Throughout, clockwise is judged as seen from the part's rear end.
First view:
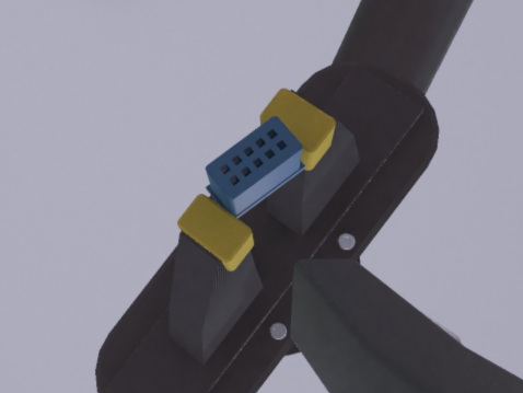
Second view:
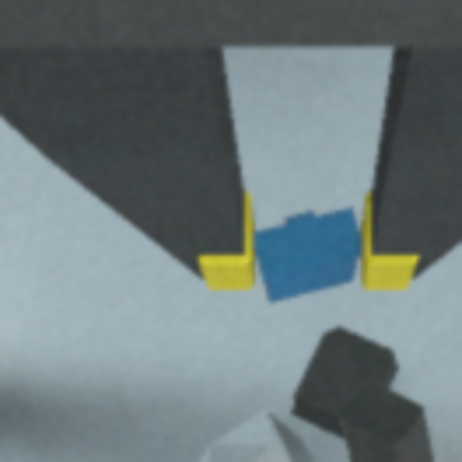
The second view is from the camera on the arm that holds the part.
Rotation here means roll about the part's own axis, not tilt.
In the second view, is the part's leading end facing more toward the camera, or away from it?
away
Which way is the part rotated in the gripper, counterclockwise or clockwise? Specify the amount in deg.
15° counterclockwise
